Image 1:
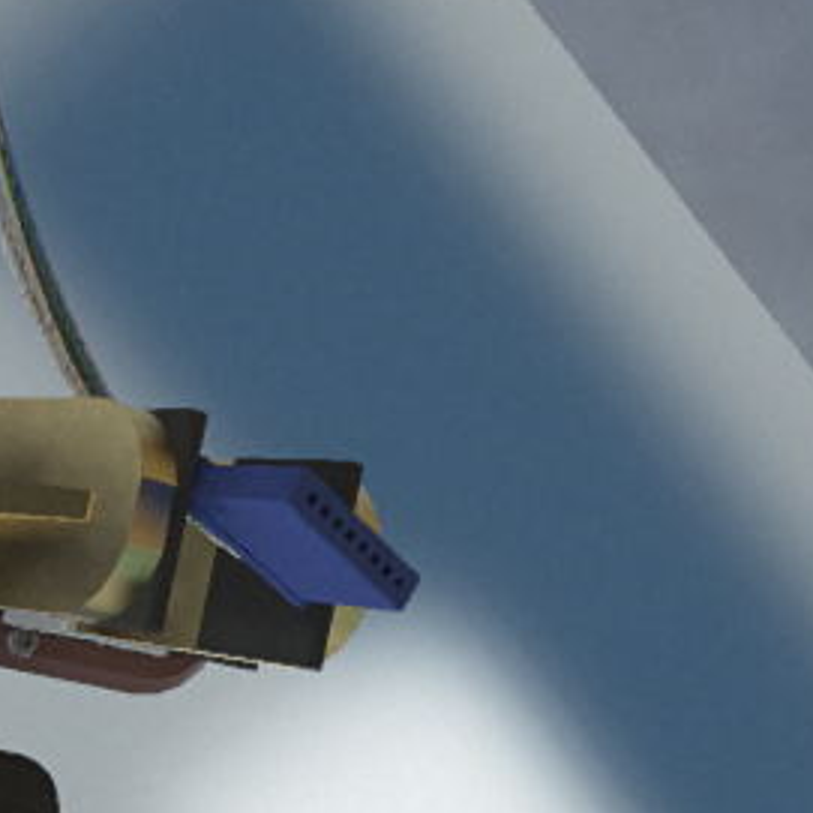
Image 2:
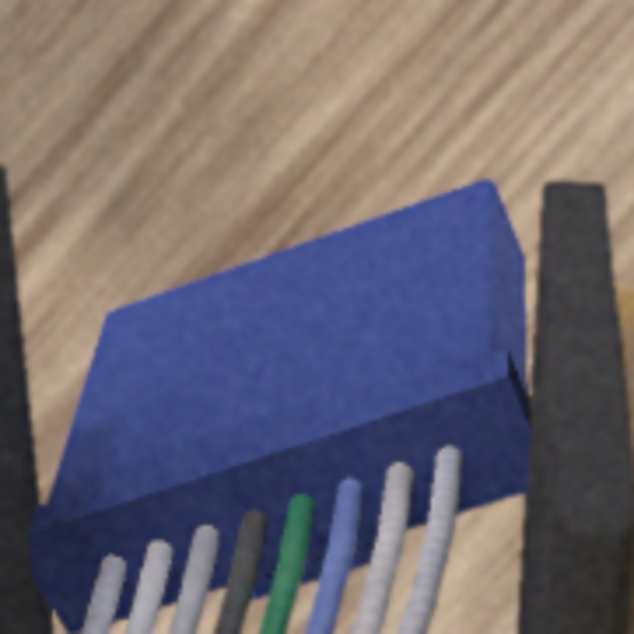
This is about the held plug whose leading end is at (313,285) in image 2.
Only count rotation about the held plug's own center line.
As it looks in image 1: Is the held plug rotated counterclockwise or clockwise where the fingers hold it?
clockwise
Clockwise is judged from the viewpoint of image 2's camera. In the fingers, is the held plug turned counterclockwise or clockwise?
counterclockwise
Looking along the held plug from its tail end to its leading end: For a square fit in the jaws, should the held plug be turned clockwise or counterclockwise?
clockwise
